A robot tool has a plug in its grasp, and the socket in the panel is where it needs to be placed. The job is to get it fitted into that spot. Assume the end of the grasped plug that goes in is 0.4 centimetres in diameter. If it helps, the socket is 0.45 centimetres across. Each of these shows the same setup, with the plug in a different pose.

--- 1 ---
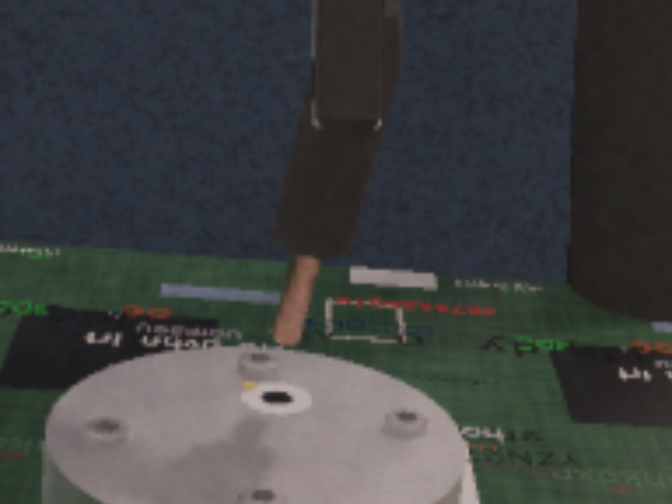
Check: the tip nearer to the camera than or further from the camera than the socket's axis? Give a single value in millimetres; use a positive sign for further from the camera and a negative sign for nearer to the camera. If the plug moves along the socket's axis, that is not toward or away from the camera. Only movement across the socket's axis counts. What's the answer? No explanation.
-3.8
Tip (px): (284,339)
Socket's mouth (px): (277,398)

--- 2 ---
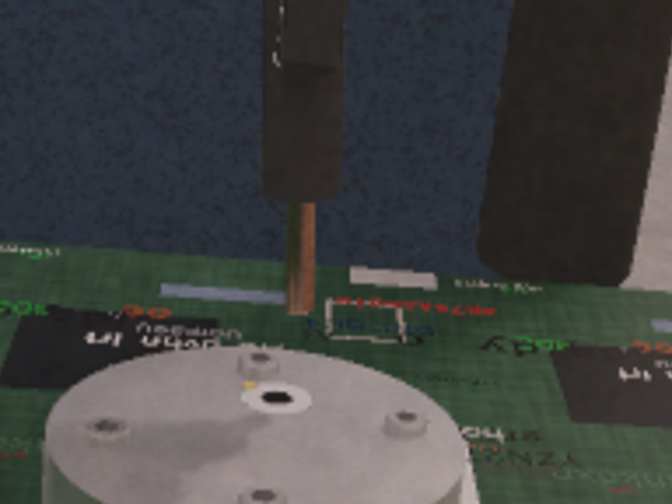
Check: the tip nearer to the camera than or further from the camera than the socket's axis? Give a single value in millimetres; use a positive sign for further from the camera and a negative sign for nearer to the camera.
-1.6
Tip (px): (299,311)
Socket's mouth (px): (277,398)
